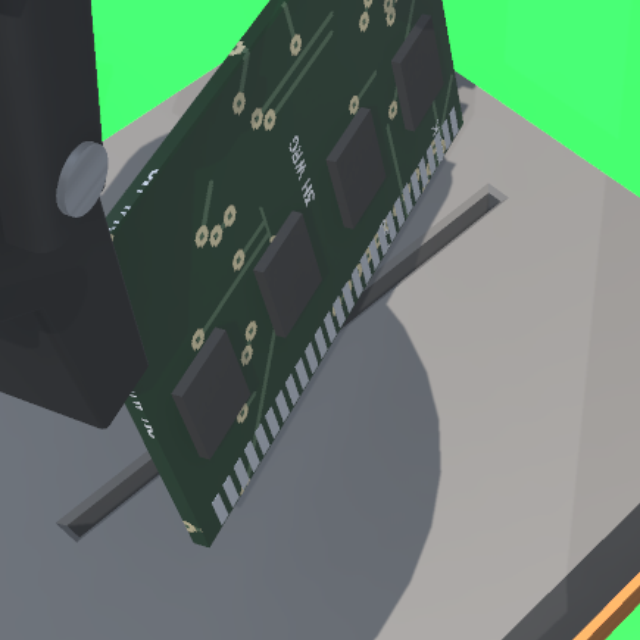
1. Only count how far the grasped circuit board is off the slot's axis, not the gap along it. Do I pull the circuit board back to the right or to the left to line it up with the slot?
left
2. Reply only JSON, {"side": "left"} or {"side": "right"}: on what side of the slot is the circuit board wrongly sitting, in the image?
{"side": "right"}
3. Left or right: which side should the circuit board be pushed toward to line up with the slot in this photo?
left
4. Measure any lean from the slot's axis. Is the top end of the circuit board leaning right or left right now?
Left
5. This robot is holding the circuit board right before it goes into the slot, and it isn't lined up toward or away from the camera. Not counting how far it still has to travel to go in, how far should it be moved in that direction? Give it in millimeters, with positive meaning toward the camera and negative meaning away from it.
-1.6 mm
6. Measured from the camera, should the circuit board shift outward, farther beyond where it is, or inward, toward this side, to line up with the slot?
Outward
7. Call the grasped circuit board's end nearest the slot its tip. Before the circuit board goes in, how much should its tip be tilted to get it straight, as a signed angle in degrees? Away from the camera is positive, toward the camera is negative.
+4°
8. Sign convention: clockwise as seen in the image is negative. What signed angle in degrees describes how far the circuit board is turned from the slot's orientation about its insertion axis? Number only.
21
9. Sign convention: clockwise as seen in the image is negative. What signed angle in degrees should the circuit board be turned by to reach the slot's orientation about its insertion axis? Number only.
-21
